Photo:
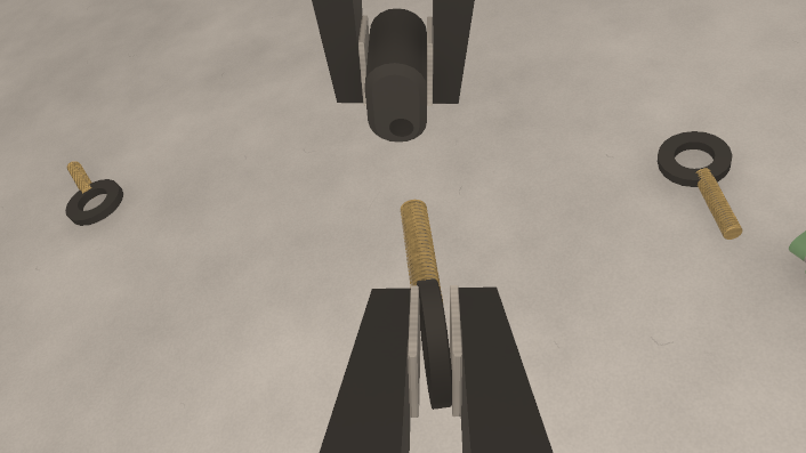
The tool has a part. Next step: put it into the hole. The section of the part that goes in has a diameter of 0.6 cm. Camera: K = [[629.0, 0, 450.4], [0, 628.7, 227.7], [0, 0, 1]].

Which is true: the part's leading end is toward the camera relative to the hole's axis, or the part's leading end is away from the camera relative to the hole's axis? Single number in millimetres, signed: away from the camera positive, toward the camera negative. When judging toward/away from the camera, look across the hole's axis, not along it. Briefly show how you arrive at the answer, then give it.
Tip at [413, 207], hole at [401, 127]
Gap along the axis ≈ 36.4 mm
Pushed straight in, it lands at [415, 97]
Its miss has a component of 30.4 px toward the camera
Scale that way ≈ 2.91 px/mm
Offset = 30.4 / 2.91 = 10.4 mm
Answer: -10.4
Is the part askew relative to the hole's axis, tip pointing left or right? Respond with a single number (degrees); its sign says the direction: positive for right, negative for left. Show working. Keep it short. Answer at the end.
Tip at [413, 207]
30 mm back along its center line: [431, 325]
If it were straight, that would be at [411, 329]
The difference has a component of 19.8 px right
At about 5.29 px/mm, that's 19.8 / 5.29 = 3.7 mm
Its tail end leans asin(3.7 / 30) = 7° that way, so its tip points left
Answer: -7
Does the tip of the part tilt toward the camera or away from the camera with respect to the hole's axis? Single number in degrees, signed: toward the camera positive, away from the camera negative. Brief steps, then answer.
If it were straight, the part would be seen about 50° from end-on
It's seen about 49° from end-on
Its tail end leans 50 - 49 = 1° toward the camera, so its tip points away from the camera
Answer: -1
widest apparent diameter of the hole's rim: 24 px
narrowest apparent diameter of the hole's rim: 18 px
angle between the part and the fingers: 21 degrees
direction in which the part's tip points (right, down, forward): [-0.15, -0.76, 0.63]
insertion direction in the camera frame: [-0.02, -0.79, 0.61]
